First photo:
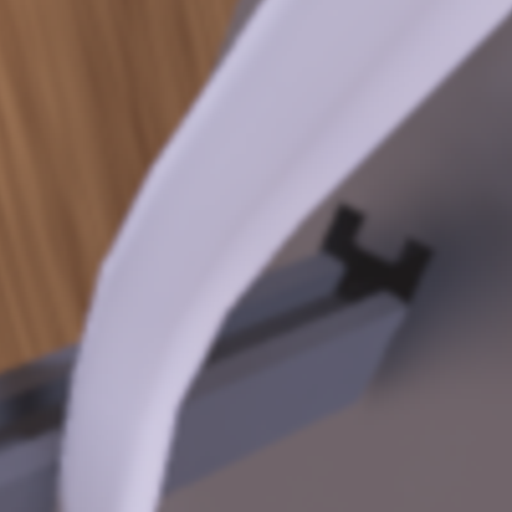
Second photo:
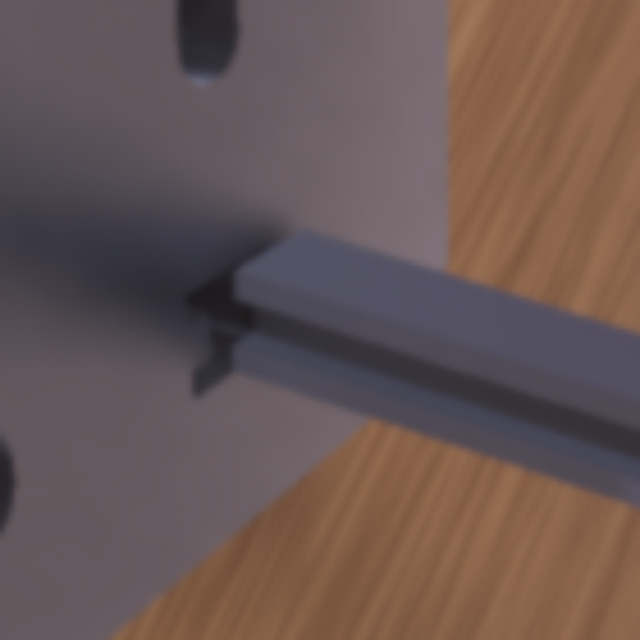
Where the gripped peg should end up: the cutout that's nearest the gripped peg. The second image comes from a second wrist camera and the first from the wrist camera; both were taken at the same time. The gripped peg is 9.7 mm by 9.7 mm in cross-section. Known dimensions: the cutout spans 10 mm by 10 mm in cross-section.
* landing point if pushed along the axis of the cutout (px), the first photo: (343, 326)
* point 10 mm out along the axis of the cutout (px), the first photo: (314, 299)
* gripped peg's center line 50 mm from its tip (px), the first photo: (16, 467)
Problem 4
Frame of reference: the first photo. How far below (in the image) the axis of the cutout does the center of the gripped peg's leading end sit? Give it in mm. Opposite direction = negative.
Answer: 3.1
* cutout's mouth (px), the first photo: (362, 279)
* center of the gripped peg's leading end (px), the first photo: (340, 327)
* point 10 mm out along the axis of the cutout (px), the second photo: (331, 353)
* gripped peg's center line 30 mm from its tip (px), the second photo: (586, 401)
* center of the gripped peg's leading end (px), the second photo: (269, 298)
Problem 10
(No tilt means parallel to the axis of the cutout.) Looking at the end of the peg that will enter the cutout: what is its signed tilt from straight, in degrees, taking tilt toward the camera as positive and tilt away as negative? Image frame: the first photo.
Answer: 4.0°
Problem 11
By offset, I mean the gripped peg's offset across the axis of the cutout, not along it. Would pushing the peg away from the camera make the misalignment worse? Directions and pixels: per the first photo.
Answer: Yes
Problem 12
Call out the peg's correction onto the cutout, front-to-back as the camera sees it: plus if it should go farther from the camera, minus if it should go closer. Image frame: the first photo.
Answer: -3.1 mm
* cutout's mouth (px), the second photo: (229, 322)
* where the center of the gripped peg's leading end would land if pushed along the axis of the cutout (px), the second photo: (263, 297)
